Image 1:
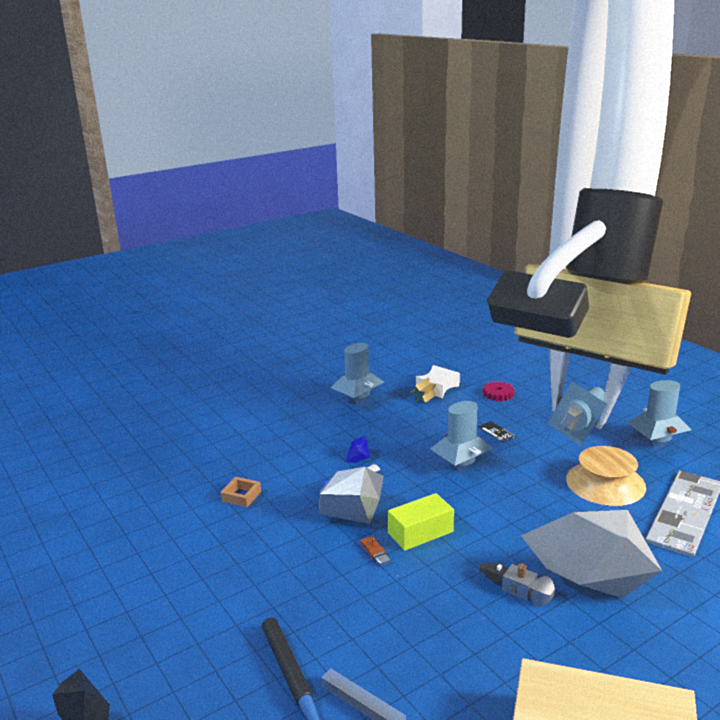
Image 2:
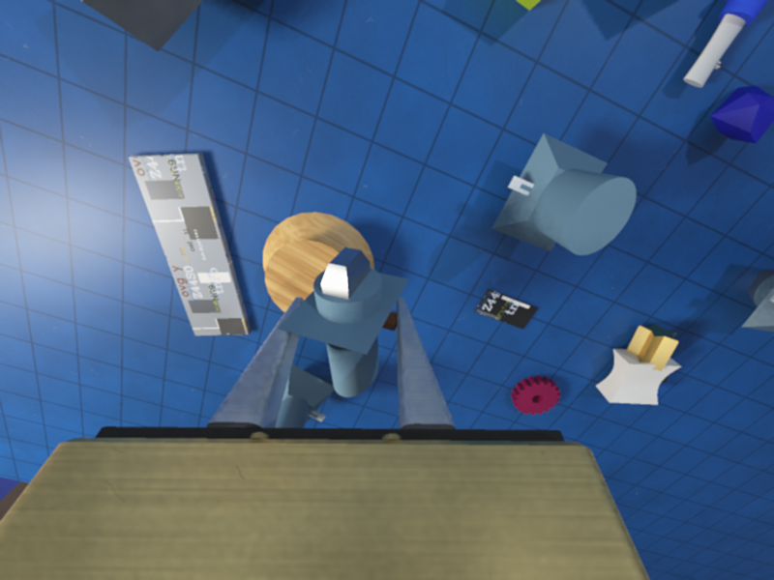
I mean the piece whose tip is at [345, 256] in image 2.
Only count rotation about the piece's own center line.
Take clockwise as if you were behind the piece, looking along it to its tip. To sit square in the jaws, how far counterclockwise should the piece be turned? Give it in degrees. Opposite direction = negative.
-20.2
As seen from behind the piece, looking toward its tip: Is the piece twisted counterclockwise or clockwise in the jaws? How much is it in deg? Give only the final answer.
counterclockwise, 20.2 degrees
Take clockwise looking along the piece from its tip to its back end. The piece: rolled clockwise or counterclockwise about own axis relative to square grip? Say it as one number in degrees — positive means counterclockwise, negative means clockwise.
-20.2
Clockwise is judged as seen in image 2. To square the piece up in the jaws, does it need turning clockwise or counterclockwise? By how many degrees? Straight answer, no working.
counterclockwise, 20.2 degrees
